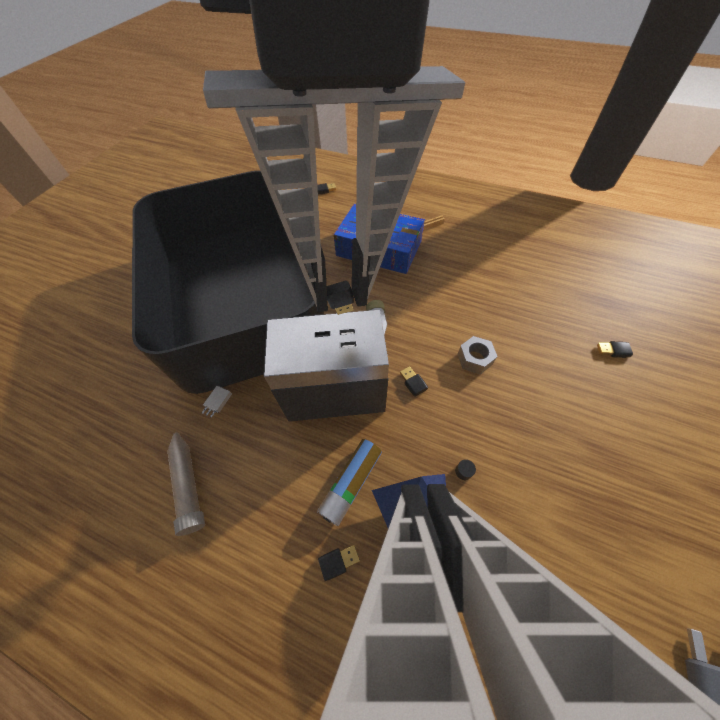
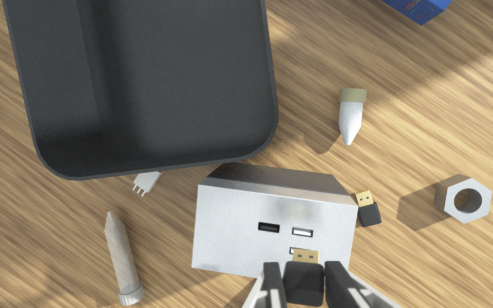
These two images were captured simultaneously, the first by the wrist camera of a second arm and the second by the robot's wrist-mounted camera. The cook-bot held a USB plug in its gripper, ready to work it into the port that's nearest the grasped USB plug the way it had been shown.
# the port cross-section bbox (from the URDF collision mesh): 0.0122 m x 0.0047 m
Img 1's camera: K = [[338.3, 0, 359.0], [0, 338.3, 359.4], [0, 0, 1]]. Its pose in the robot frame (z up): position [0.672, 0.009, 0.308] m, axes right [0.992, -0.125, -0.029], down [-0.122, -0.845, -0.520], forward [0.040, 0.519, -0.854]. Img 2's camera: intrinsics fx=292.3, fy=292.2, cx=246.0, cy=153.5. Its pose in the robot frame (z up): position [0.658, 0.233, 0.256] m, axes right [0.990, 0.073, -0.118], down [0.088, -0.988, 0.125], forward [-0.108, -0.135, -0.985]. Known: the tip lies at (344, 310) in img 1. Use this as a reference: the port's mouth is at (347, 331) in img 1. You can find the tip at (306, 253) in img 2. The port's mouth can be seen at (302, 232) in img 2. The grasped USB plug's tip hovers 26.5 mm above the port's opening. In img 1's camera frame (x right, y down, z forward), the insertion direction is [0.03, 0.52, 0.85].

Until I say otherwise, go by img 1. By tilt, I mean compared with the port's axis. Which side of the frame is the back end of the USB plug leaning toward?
Left
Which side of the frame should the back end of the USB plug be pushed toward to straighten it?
Right
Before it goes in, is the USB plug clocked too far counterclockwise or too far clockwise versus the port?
counterclockwise
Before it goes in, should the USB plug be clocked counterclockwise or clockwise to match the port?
clockwise
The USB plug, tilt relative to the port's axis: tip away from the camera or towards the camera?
Away
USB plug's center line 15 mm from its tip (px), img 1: (341, 299)
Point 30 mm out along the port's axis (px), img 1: (344, 307)
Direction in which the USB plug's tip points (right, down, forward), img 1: [0.13, 0.35, 0.93]
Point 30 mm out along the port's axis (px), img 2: (306, 256)
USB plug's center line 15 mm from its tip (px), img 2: (304, 273)
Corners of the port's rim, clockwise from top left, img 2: (292, 226), (313, 230), (312, 237), (291, 234)
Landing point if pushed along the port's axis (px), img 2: (302, 232)
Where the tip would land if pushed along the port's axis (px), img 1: (347, 331)
